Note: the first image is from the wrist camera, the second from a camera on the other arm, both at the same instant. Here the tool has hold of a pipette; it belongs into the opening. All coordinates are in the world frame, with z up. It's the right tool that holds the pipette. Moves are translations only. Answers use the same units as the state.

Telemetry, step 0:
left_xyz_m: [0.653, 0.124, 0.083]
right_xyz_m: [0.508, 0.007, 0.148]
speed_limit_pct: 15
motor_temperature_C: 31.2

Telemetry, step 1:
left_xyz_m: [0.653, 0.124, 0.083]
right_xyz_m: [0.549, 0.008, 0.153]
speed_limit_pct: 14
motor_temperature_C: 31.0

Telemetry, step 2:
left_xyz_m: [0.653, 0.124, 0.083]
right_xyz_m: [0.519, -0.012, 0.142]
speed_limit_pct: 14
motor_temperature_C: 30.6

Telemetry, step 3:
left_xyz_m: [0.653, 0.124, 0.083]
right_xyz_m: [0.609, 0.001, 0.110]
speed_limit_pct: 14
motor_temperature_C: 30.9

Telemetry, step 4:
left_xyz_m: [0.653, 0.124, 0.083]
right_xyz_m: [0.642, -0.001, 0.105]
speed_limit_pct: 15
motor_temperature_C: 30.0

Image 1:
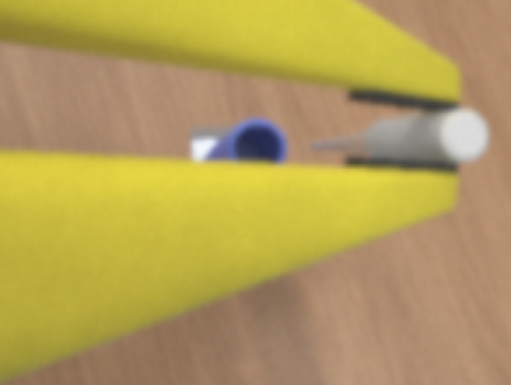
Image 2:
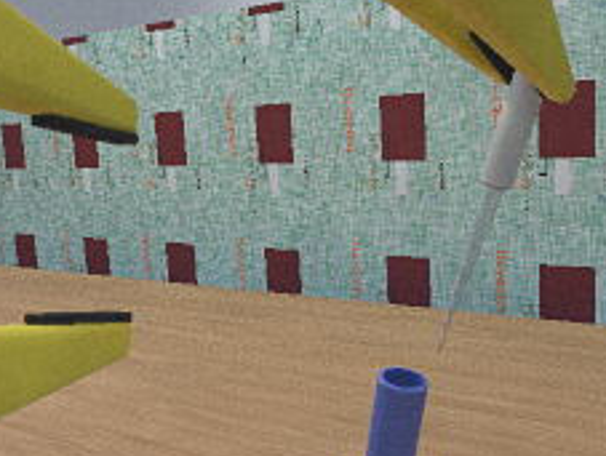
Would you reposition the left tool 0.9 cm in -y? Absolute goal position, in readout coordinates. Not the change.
[0.653, 0.115, 0.083]
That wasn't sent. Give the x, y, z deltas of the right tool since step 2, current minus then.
[0.123, 0.011, -0.037]
